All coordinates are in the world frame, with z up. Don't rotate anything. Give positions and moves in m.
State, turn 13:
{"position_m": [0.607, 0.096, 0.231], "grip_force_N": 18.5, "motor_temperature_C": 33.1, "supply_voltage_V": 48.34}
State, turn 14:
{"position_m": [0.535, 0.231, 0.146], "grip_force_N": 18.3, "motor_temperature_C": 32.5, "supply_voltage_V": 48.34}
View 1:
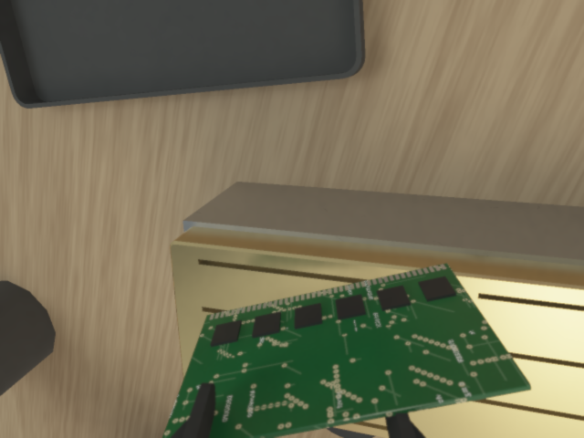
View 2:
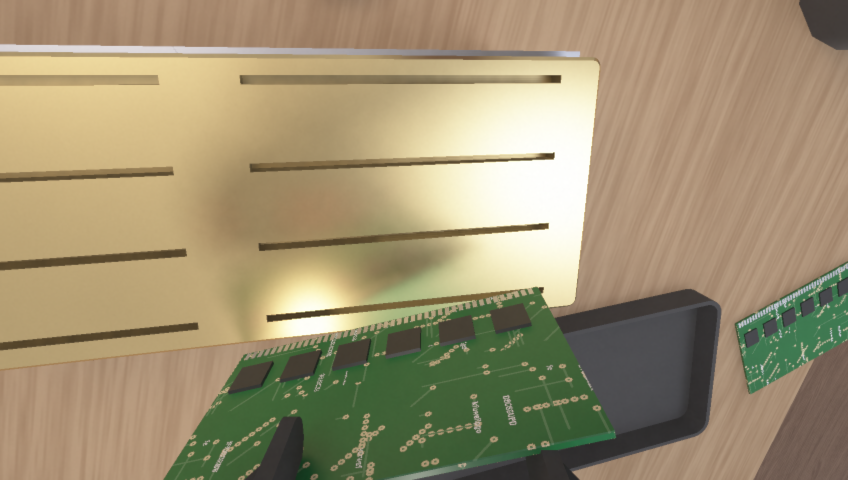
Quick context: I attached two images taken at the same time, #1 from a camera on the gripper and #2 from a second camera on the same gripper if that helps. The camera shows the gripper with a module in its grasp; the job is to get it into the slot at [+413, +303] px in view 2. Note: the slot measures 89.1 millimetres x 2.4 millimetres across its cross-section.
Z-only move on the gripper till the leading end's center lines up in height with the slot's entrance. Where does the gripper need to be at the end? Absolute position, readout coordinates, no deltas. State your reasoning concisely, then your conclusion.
Now at [0.535, 0.231, 0.146]
Move by [0.000, 0.000, -0.011]
x: 0.535 + 0.000 = 0.535
y: 0.231 + 0.000 = 0.231
z: 0.146 - 0.011 = 0.135
So: [0.535, 0.231, 0.135]
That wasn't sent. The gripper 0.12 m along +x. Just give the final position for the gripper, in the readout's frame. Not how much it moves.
[0.655, 0.231, 0.146]
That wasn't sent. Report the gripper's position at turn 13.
[0.607, 0.096, 0.231]
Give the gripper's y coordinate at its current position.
0.231
